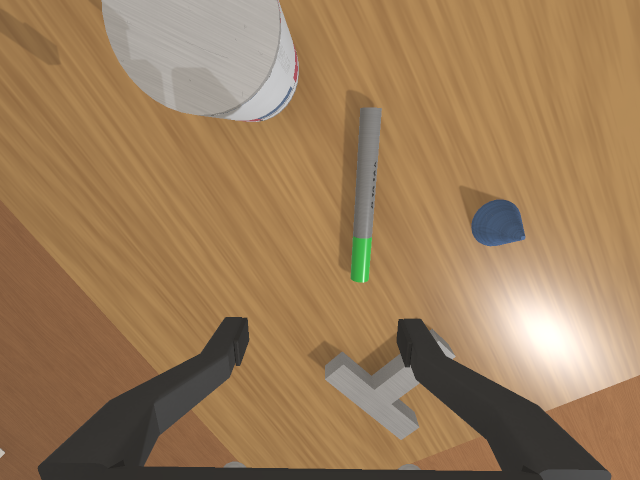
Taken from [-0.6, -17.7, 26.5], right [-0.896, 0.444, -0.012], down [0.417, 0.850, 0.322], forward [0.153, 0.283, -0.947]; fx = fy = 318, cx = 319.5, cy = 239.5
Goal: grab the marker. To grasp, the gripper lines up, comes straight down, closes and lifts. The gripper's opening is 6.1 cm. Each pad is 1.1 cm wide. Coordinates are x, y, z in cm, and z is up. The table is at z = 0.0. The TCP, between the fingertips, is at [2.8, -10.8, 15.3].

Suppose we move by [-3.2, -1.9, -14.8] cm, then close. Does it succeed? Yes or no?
Yes
